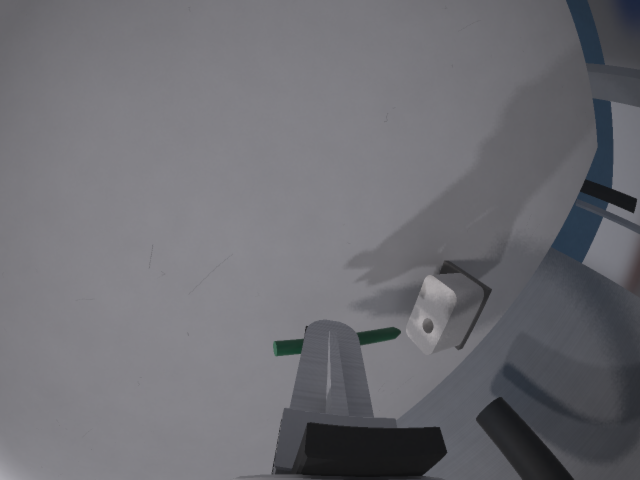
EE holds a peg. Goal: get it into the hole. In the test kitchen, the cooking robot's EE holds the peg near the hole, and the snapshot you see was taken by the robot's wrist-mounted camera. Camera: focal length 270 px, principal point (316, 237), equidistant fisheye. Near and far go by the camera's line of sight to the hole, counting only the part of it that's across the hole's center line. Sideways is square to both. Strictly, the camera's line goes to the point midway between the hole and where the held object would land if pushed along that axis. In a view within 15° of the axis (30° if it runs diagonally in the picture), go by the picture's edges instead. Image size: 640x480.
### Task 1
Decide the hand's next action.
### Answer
It's lined up and straight, so guide it straight in.
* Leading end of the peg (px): (399, 331)
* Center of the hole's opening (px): (427, 325)
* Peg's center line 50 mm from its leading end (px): (304, 346)
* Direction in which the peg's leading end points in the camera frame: [0.93, 0.04, 0.38]
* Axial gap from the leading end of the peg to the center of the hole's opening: 21 mm
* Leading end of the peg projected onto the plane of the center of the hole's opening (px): (427, 325)
